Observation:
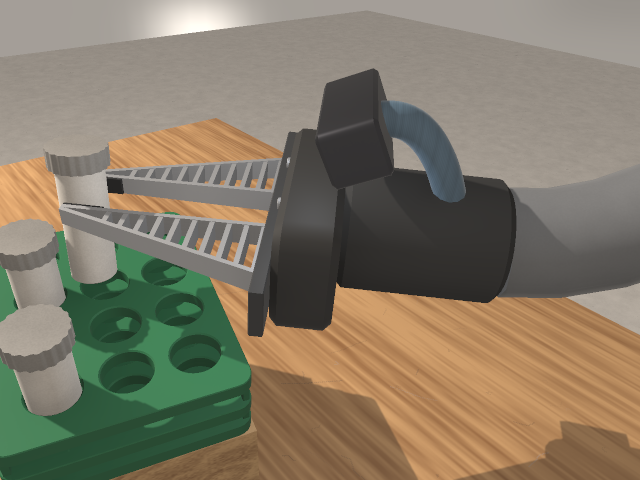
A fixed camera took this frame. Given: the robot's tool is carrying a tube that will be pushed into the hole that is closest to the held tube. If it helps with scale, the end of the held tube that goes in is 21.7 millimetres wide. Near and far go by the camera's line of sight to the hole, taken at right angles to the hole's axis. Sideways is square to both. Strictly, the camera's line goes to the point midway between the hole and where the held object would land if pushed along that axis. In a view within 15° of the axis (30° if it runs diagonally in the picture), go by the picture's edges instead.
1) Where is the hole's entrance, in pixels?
(105, 283)
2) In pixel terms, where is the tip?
(94, 272)
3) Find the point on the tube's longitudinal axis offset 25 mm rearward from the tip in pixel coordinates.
(88, 229)
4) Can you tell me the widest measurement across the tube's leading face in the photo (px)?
41
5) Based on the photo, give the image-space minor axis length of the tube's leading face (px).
21
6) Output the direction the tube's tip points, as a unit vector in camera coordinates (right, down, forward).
[-0.07, 0.86, 0.50]
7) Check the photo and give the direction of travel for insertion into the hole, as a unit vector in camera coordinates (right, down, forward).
[-0.08, 0.79, 0.61]
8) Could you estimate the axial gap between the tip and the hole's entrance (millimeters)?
7.8
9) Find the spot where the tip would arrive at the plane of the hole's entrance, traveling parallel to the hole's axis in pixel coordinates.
(97, 284)
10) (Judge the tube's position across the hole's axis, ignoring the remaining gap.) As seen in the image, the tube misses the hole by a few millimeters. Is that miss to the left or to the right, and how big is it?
To the left, 3.9 mm
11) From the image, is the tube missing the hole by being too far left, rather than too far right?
Yes
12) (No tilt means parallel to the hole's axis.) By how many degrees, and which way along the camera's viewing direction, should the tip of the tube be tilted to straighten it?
7.2° away from the camera
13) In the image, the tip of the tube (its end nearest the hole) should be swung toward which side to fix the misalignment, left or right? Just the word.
right
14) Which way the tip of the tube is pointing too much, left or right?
It points too much to the left.
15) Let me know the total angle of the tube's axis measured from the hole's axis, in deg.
7.6
